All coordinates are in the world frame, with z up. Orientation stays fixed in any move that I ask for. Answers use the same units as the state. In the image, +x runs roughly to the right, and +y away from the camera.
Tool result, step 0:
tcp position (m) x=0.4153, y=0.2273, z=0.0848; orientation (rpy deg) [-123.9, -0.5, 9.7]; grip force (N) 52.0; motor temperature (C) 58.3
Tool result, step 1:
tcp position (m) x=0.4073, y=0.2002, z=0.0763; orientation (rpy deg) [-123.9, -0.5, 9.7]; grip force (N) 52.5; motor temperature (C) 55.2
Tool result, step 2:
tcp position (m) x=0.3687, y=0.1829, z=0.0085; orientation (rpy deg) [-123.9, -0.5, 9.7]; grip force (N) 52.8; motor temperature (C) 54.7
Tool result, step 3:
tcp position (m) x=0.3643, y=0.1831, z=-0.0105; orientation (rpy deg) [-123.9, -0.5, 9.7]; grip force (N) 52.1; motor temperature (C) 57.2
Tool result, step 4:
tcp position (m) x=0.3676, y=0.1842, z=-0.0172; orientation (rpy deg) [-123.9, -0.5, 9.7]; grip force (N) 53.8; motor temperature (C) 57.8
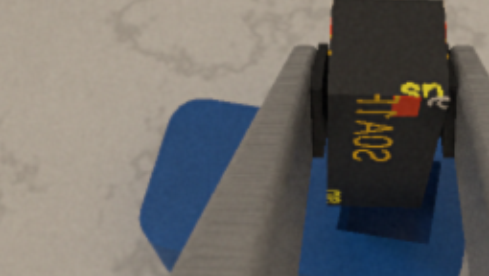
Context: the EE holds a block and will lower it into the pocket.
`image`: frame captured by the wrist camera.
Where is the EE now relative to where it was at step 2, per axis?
x=-0.0011, y=0.0013, z=-0.0257
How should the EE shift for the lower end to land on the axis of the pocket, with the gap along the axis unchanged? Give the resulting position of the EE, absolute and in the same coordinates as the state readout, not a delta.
x=0.3722, y=0.1810, z=-0.0172
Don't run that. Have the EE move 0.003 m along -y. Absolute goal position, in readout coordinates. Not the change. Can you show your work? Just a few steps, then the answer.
Now at x=0.3676, y=0.1842, z=-0.0172
Move by x=0.0000, y=-0.0030, z=0.0000
x: 0.3676 + 0.0000 = 0.3676
y: 0.1842 - 0.0030 = 0.1812
z: -0.0172 + 0.0000 = -0.0172
Final answer: x=0.3676, y=0.1812, z=-0.0172
